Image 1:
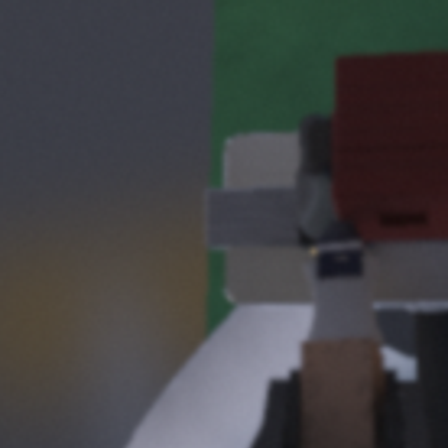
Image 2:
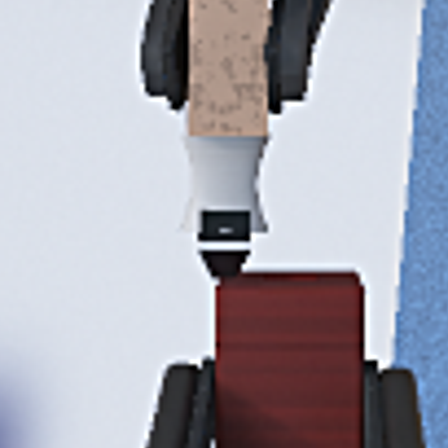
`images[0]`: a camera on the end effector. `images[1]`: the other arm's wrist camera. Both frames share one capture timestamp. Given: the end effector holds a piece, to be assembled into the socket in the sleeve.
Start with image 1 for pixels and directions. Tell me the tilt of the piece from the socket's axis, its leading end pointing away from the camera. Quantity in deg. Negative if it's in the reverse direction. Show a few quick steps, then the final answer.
Leading end at (342, 223)
30 mm back along its center line: (344, 425)
If it were straight, that would be at (339, 424)
The difference has a component of 1.7 px farther from the camera
At about 1.93 px/mm, that's 1.7 / 1.93 = 0.9 mm
Its rear end leans asin(0.9 / 30) = 2° that way, so its leading end points closer to the camera
=> -2

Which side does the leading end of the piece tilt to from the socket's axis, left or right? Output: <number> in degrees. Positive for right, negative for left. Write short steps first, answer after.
Leading end at (342, 223)
30 mm back along its center line: (344, 425)
If it were straight, that would be at (339, 424)
The difference has a component of 4.7 px right
At about 7.28 px/mm, that's 4.7 / 7.28 = 0.6 mm
Its rear end leans asin(0.6 / 30) = 1° that way, so its leading end points left
=> -1

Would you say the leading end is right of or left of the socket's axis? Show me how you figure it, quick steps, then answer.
Leading end at (342, 223), socket at (402, 219)
Gap along the axis ≈ 0.2 mm
Pushed straight in, it lands at (342, 222)
Its miss has a component of 60.0 px left
Scale that way ≈ 6.78 px/mm
Offset = 60.0 / 6.78 = 8.8 mm
=> left
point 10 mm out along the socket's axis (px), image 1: (403, 283)
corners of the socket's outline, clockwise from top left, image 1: (376, 213), (426, 211), (428, 225), (379, 227)
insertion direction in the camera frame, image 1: [0.04, -0.88, 0.48]
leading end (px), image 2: (223, 276)
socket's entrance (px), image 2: (289, 278)
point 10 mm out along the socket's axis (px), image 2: (290, 203)
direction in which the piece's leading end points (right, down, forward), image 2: [-0.02, 0.99, 0.10]
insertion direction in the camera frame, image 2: [0.00, 1.00, 0.07]
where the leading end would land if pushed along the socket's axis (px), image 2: (223, 278)
